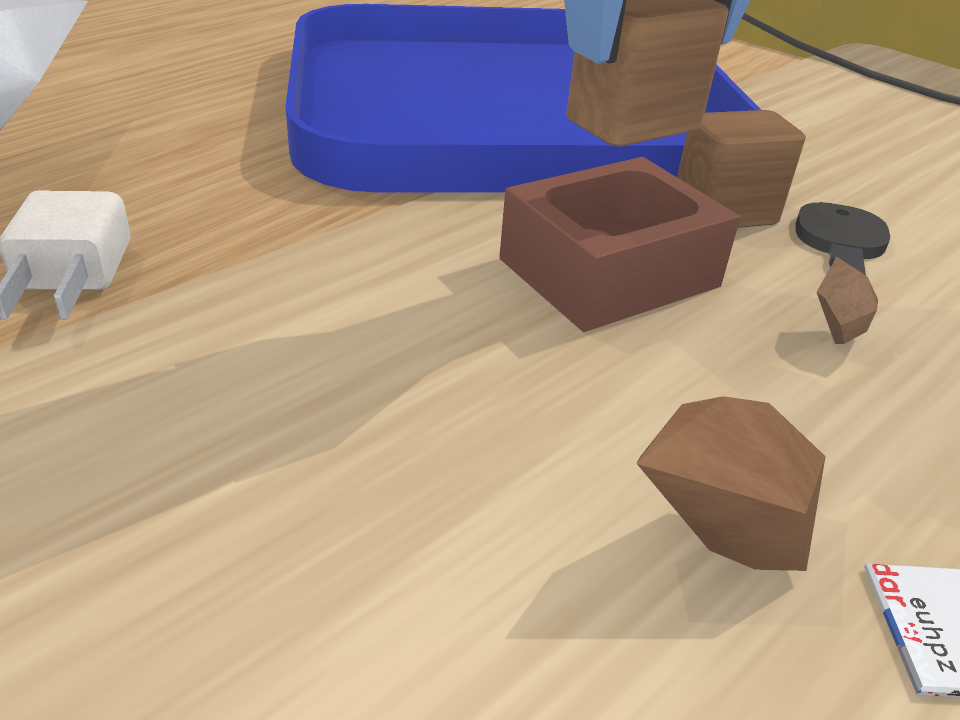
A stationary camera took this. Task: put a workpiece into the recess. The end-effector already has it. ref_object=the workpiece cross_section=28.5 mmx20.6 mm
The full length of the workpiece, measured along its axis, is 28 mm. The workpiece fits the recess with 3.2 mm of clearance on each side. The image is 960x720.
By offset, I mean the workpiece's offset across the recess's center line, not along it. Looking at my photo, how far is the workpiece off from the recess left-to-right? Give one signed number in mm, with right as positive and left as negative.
-0.7 mm
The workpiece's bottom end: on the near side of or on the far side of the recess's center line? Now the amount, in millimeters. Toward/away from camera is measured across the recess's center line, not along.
Far side, 0.6 mm
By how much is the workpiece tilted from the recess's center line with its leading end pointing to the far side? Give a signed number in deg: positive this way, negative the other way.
0
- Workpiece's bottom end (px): (633, 123)
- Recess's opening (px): (622, 201)
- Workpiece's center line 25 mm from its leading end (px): (653, 14)
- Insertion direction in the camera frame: [-0.06, 0.79, 0.61]
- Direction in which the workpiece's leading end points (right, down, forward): [-0.07, 0.79, 0.61]
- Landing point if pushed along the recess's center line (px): (619, 199)
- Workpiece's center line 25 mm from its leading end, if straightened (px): (652, 15)
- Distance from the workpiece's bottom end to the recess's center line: 0.9 mm
